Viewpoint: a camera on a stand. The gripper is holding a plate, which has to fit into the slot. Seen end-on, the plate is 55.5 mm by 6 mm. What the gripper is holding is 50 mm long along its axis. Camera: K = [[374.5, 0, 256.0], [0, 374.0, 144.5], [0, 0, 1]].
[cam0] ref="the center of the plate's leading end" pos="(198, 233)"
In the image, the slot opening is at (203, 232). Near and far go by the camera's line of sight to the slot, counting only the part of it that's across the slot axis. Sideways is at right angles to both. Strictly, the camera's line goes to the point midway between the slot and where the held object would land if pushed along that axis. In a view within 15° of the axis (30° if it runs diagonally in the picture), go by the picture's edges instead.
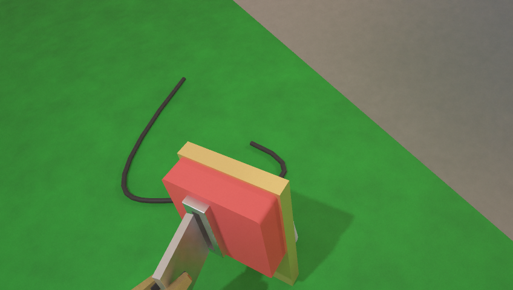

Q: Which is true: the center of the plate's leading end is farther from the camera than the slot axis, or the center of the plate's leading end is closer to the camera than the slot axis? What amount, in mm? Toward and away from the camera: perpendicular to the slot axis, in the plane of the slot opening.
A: Unclear from this view: probably between 7.0 mm closer and 4.0 mm farther. I'd look again from closer, or from another side.

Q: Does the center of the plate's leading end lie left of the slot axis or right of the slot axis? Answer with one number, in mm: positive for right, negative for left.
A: -2.9

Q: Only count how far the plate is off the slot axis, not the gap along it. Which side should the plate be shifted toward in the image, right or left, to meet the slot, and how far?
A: Right, 2.9 mm

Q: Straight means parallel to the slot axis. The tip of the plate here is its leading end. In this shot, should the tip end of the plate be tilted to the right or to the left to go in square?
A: It should be tilted to the right.

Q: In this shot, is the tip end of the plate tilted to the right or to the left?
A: It's tilted to the left.

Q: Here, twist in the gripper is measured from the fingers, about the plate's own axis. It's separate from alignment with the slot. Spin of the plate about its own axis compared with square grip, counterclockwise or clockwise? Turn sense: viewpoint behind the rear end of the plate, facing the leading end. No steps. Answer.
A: Clockwise

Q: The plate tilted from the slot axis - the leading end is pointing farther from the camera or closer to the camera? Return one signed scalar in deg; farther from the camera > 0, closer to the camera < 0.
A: +6

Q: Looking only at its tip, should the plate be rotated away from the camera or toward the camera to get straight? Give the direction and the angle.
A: Toward the camera, 6°
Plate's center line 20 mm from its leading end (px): (187, 256)
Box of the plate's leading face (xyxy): [186, 212, 209, 251]
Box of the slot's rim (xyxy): [191, 210, 215, 251]
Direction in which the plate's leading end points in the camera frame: [0.32, -0.72, 0.62]
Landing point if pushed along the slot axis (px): (201, 230)
